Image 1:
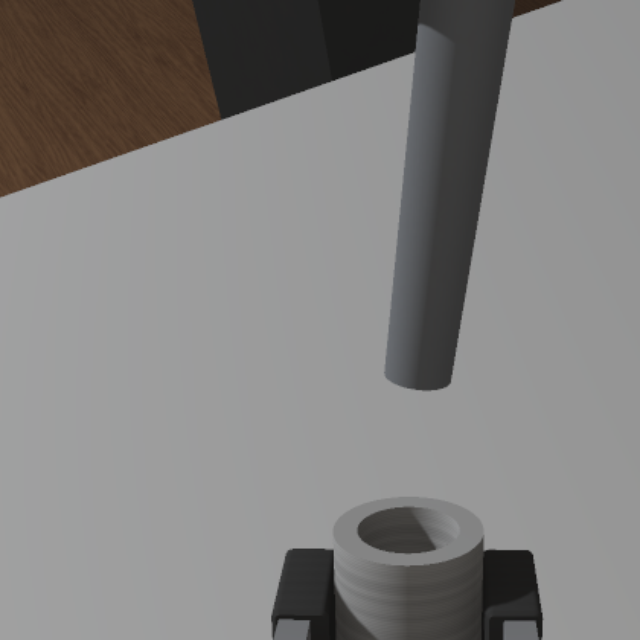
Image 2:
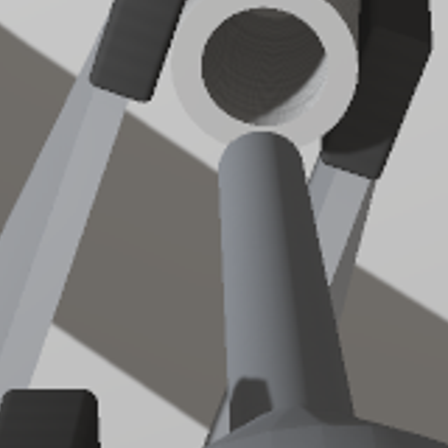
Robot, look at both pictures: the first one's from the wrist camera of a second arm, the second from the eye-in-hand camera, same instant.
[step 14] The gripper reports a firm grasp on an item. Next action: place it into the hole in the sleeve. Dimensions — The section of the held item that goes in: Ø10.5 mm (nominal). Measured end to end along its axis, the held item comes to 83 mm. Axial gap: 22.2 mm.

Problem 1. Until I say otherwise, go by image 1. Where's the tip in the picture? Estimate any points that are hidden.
(417, 376)

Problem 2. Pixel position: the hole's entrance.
(408, 529)

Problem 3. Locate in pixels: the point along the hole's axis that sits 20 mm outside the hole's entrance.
(407, 388)

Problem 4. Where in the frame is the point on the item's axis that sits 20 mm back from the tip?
(438, 221)

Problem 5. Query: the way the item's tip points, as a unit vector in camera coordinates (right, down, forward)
[-0.12, 0.90, 0.42]

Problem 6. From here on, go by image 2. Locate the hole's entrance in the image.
(264, 67)

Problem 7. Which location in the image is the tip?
(260, 168)

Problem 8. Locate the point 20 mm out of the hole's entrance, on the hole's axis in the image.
(255, 139)

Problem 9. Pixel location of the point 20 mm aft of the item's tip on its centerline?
(273, 272)

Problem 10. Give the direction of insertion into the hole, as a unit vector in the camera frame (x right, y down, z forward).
[0.01, -0.41, 0.91]

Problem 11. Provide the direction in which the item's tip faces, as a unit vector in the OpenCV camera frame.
[-0.09, -0.48, 0.87]

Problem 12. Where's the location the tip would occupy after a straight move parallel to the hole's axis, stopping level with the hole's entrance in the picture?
(270, 86)

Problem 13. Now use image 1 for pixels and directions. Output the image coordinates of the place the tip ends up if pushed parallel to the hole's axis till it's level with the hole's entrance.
(417, 535)

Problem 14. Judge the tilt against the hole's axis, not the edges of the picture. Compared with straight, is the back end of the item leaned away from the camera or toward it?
Toward the camera

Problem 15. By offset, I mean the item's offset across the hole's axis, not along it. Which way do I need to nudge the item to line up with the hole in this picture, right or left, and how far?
Left, 1.3 mm

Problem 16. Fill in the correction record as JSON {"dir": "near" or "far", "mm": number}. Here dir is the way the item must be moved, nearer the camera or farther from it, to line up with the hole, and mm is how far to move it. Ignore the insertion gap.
{"dir": "far", "mm": 1.8}

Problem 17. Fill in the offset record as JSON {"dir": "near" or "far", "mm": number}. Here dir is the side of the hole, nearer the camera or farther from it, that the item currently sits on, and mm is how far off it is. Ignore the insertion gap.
{"dir": "near", "mm": 1.8}

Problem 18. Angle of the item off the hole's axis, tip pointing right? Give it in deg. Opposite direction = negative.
-7.0

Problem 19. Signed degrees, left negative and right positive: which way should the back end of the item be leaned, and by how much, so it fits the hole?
-7.0°
